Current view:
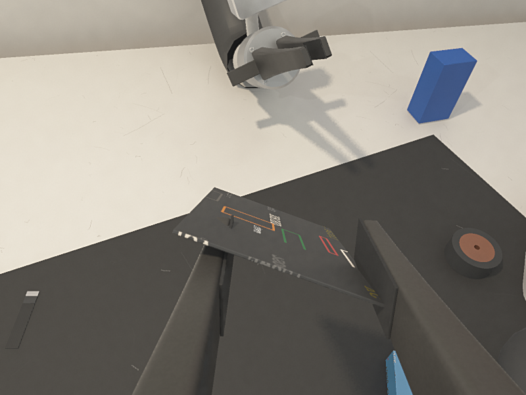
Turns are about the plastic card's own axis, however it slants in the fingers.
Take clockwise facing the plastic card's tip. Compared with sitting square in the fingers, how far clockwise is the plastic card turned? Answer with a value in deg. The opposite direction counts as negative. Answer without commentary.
-19
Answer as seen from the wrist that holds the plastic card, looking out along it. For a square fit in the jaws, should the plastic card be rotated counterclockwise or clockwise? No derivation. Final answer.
counterclockwise
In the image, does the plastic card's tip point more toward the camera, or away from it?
away
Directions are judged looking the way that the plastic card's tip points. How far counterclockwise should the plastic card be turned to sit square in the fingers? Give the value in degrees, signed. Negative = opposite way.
19
